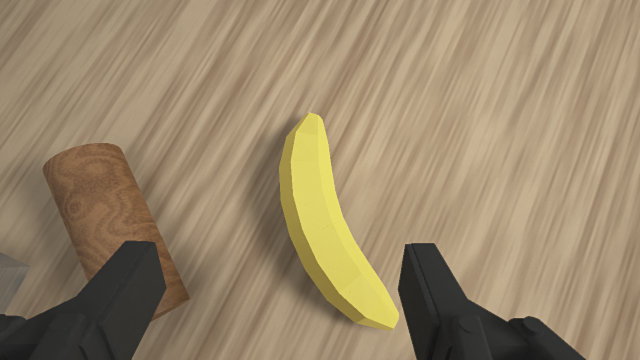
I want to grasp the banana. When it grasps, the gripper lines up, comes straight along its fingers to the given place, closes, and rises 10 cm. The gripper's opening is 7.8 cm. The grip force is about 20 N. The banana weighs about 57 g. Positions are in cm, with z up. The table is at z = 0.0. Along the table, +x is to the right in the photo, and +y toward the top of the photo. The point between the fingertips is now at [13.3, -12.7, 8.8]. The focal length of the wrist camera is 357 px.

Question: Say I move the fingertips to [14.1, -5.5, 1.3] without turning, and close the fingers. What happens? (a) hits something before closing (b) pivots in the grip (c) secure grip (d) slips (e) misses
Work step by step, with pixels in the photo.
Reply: Open fingertips: [241, 131] and [377, 133]
Their height above the table: 1.3 cm
Way in: clear.
The fingers overlap it by 2.5 cm from their tips.
Width at the pads: 2.6 cm
Once gripped, the pads press on it about 10° from head-on.
Weight: about 57 g
Center of mass: [324, 222]
The pads can hold that.
Answer: c
